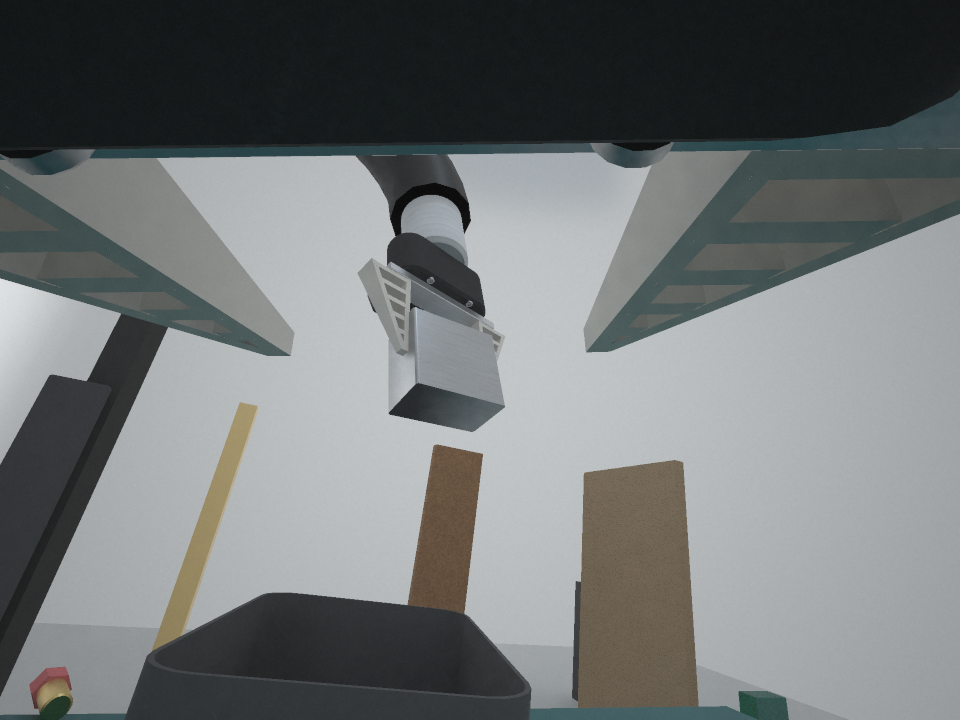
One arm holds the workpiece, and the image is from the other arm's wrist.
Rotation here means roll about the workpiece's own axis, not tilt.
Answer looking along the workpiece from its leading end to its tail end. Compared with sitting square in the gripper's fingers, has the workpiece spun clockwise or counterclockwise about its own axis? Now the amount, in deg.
counterclockwise, 10°
